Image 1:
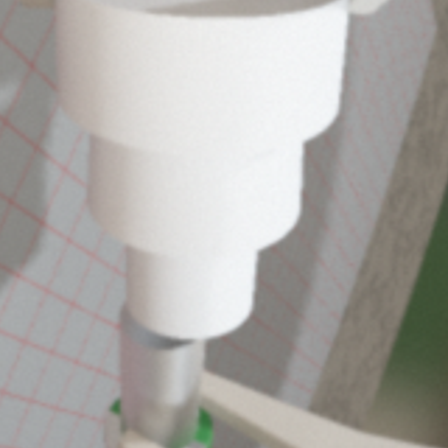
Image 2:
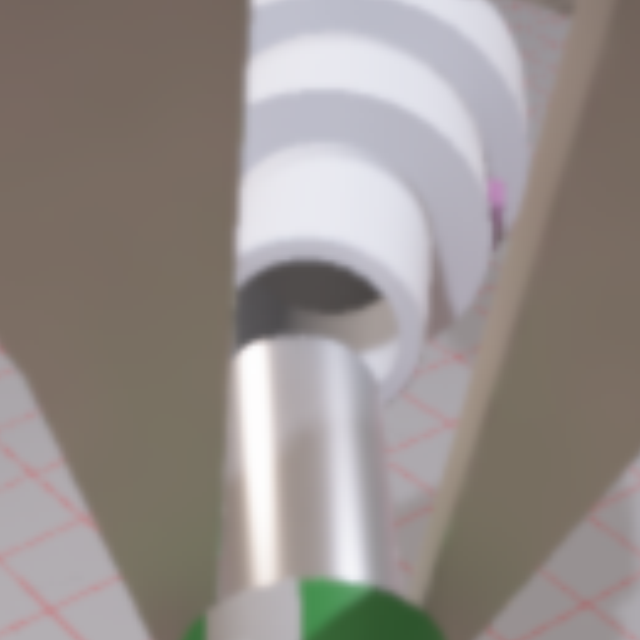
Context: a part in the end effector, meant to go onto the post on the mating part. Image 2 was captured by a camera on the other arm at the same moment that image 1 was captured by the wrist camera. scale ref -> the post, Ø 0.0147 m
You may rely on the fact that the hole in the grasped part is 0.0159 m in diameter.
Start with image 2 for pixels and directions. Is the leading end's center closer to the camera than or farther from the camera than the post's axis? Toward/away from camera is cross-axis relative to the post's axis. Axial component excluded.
Closer

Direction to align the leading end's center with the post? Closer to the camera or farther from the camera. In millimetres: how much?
Farther, 4 mm

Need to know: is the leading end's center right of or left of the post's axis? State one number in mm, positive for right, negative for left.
+2

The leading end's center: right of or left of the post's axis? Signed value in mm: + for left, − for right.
-2

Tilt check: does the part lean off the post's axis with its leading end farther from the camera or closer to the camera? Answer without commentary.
Closer

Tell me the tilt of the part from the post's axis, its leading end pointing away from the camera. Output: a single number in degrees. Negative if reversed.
-5.6

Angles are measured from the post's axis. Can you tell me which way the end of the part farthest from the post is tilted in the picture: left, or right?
Right

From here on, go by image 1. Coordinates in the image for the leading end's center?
(188, 300)

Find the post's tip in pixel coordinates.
(163, 316)

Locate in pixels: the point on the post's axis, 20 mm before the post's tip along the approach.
(167, 227)

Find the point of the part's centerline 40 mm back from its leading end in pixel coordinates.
(198, 70)

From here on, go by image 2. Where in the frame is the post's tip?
(297, 400)

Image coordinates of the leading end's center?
(311, 334)

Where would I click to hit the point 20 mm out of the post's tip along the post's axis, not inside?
(290, 271)

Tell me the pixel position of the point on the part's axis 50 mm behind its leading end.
(352, 109)

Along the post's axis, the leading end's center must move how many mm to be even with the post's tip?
5 mm

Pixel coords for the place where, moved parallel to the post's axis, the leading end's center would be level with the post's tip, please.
(314, 367)

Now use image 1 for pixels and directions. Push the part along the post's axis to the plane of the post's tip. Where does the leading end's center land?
(187, 320)

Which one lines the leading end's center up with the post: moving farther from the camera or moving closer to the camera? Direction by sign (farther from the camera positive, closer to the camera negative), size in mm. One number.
+1

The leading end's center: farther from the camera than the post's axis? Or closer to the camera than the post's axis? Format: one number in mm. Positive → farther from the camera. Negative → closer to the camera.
-1
